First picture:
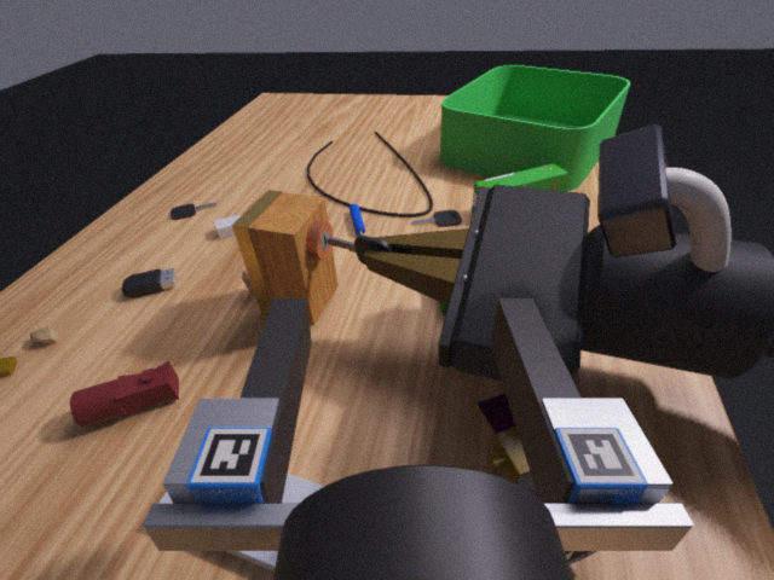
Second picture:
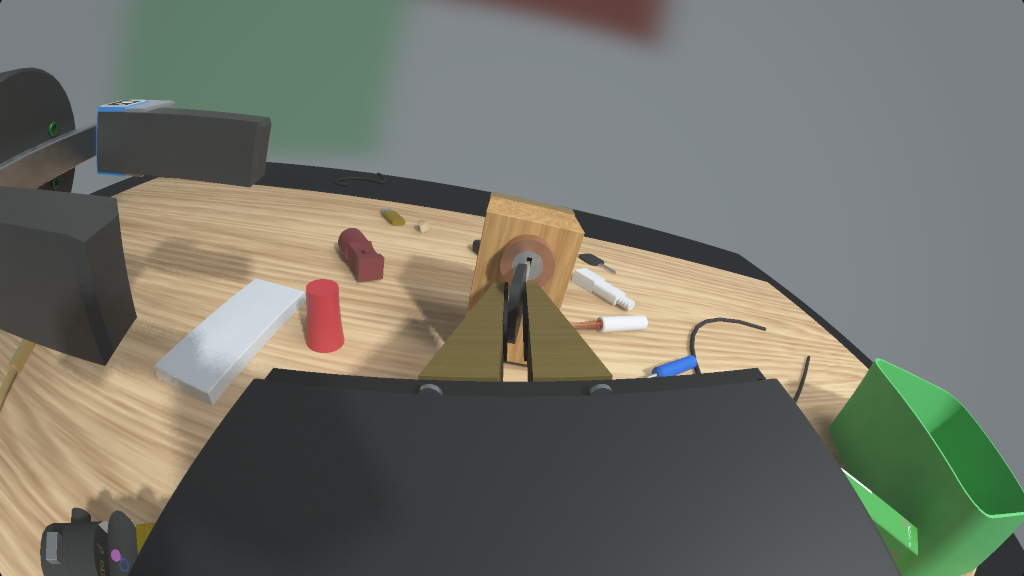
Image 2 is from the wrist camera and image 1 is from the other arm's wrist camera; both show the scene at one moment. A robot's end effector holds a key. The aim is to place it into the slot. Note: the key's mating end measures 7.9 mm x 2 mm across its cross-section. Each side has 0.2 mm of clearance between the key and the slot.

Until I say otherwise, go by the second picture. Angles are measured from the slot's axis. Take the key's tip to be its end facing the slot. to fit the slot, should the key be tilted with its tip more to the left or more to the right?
left
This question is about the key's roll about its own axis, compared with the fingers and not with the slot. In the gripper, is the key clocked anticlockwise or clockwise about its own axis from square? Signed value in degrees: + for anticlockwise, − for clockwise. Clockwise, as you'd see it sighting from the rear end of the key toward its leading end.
-4.6
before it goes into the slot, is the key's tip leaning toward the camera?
no
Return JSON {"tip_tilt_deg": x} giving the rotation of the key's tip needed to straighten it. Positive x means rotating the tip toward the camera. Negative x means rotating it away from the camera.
{"tip_tilt_deg": 2.3}
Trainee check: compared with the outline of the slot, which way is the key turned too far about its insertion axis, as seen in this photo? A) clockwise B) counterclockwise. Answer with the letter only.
B
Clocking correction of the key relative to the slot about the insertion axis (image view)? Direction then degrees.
CW 8.4 deg
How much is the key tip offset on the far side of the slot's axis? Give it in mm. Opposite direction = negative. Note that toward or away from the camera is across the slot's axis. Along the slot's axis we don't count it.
0.0
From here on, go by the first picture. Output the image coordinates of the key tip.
(327, 241)
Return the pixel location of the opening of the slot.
(325, 240)
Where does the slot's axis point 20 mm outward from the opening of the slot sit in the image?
(353, 244)
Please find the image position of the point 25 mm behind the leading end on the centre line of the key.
(360, 249)
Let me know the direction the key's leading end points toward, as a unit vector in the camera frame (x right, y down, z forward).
[-0.89, -0.26, 0.37]
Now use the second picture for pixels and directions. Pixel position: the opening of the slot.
(527, 265)
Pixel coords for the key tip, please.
(527, 267)
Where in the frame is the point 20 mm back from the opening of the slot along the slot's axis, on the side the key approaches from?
(529, 285)
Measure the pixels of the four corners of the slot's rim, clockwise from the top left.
(527, 257), (532, 258), (528, 274), (523, 273)
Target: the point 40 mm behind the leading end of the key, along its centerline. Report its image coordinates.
(514, 310)
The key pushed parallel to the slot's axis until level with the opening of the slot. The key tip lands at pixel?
(527, 265)
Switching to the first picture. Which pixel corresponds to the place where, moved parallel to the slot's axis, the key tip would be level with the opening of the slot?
(325, 240)
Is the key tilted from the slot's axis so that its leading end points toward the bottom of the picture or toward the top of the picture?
up
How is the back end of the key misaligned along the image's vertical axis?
Tilted down
